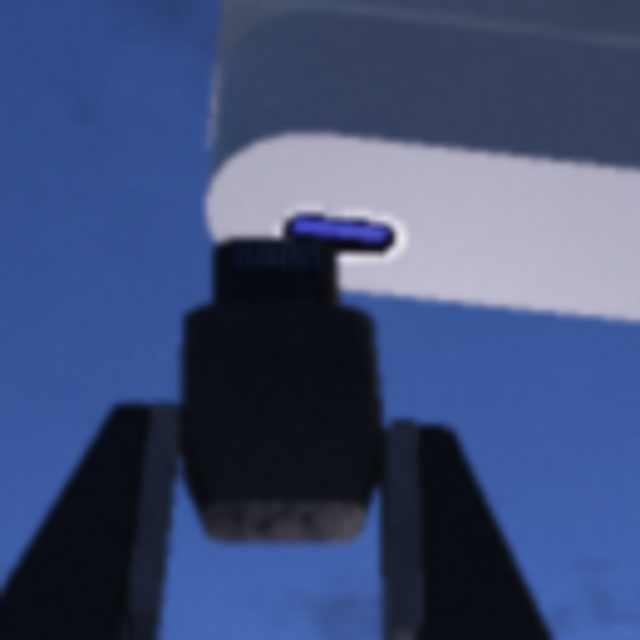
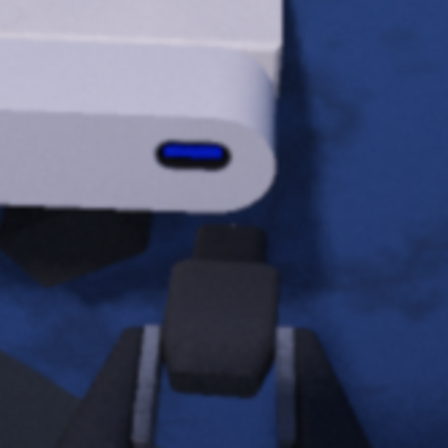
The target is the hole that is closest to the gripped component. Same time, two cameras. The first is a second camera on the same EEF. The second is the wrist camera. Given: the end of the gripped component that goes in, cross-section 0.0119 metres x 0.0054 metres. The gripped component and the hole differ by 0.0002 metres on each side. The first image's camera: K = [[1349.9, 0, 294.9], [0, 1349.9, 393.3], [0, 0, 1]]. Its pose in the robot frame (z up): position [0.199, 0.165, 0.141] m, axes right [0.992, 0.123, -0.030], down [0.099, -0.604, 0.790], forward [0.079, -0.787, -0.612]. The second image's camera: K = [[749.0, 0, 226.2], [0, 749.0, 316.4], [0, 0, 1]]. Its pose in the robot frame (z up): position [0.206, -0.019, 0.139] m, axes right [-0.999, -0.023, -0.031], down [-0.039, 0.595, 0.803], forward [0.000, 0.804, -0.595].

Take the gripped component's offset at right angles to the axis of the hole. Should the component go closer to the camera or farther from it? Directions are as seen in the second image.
Closer

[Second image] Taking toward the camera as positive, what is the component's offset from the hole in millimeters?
-7 mm

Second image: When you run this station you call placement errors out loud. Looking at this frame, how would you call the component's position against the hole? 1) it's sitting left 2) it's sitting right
2

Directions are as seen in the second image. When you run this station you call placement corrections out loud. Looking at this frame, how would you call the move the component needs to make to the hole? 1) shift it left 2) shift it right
1

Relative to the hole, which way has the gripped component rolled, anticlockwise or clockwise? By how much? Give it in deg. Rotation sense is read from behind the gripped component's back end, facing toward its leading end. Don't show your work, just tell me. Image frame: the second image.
Anticlockwise, 3°

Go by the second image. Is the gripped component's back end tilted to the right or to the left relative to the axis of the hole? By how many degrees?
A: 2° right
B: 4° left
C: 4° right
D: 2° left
B
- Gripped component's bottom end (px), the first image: (274, 255)
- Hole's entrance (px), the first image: (340, 235)
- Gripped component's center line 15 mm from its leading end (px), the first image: (279, 382)
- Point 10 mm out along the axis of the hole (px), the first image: (339, 307)
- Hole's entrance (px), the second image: (192, 155)
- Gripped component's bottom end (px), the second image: (232, 234)
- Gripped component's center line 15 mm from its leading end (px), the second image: (223, 306)
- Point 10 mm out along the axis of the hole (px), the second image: (189, 198)
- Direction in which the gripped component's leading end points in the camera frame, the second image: [0.10, -0.80, 0.59]
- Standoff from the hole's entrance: 11 mm
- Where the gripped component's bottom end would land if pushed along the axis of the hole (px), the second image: (234, 189)
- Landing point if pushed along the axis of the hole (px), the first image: (279, 175)

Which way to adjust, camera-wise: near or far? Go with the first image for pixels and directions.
Far.

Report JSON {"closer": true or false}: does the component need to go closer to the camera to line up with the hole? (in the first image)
{"closer": false}
